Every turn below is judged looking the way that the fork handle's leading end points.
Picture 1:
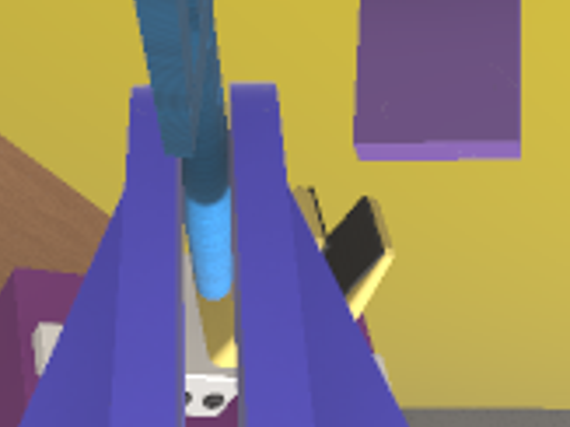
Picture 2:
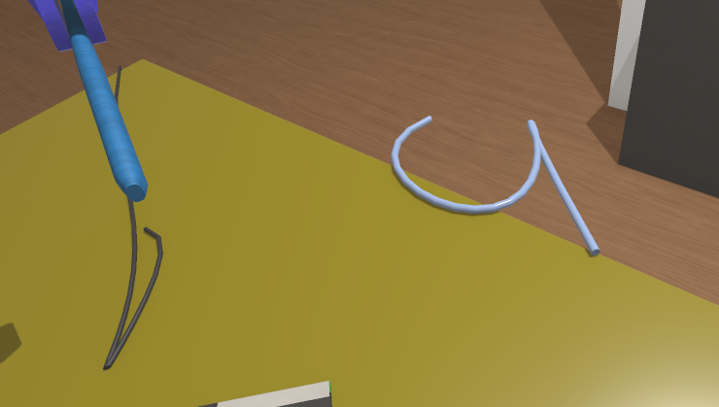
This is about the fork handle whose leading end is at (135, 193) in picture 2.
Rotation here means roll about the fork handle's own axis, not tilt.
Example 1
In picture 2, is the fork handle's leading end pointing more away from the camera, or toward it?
toward
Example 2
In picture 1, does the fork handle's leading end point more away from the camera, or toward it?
away
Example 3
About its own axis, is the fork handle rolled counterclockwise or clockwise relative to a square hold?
clockwise
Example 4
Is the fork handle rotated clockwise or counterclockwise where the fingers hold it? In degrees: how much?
8° clockwise
